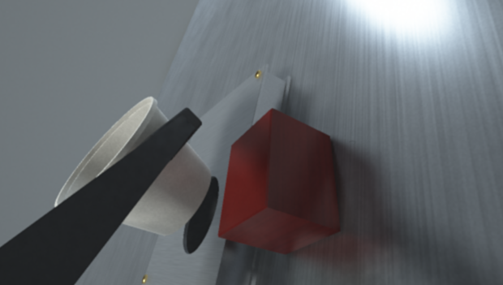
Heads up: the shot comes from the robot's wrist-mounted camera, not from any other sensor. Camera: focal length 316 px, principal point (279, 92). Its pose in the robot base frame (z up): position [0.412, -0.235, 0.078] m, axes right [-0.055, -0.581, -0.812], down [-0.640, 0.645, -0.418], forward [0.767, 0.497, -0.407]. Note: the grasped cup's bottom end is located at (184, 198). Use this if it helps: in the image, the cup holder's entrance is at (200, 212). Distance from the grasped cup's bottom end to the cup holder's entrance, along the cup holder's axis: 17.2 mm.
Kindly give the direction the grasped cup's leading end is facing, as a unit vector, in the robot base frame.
[-0.12, 0.26, -0.96]
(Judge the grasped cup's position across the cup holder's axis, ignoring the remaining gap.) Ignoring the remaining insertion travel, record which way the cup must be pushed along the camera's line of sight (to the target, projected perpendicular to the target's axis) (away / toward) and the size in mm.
Away, 22.3 mm
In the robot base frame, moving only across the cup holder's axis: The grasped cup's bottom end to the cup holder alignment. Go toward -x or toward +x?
+x
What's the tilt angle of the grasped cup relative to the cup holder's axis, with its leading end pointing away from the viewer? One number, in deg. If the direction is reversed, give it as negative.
9
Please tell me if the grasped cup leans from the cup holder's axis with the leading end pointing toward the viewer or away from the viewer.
Away
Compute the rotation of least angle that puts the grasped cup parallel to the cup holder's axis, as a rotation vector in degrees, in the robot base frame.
[-15, -7, 0]
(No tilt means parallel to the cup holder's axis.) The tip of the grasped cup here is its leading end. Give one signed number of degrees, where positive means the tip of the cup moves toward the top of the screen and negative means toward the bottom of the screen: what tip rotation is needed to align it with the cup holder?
14
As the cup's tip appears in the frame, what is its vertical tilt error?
Tip tilted down
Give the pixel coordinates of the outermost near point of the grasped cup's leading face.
(200, 204)
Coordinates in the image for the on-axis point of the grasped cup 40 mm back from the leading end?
(106, 146)
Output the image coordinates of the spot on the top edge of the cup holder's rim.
(213, 176)
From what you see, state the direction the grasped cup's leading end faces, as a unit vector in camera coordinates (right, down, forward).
[0.63, 0.65, 0.42]
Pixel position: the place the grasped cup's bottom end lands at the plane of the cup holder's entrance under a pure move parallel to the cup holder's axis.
(218, 208)
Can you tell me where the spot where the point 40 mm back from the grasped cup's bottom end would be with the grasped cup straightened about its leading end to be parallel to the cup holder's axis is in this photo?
(89, 169)
